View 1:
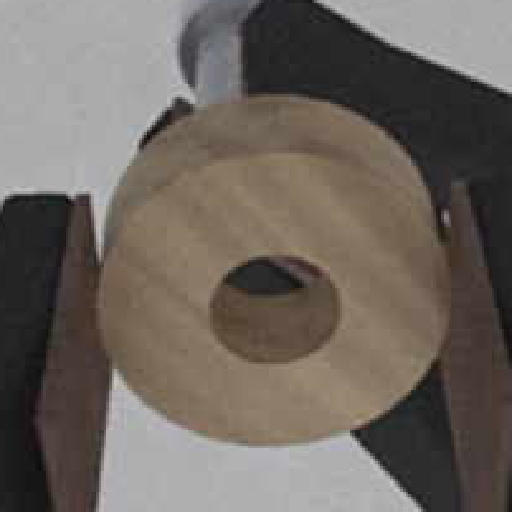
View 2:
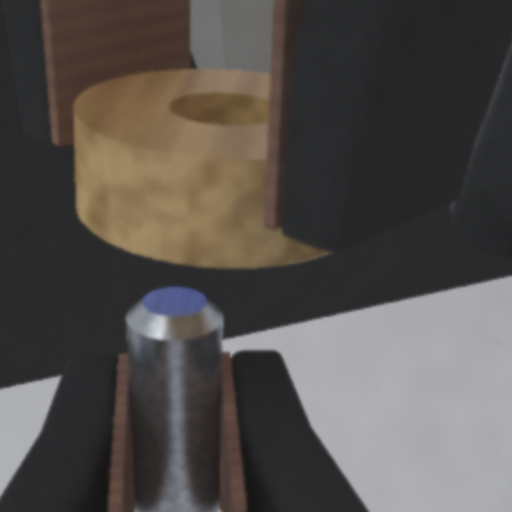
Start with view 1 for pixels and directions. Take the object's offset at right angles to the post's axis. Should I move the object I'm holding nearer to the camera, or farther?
I should move it farther.

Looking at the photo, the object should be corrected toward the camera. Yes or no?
No

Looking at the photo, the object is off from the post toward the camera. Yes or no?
Yes

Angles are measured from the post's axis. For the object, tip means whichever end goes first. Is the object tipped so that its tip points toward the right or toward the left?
Its tip points toward the left.

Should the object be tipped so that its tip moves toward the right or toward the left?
Its tip should move toward the right.

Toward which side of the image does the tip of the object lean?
Left

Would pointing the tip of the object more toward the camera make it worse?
No

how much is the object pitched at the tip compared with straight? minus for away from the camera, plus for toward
-2°

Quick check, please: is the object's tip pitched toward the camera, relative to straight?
No

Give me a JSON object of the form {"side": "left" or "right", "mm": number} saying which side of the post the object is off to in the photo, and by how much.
{"side": "right", "mm": 2.6}

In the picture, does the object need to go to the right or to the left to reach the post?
It needs to go to the left.
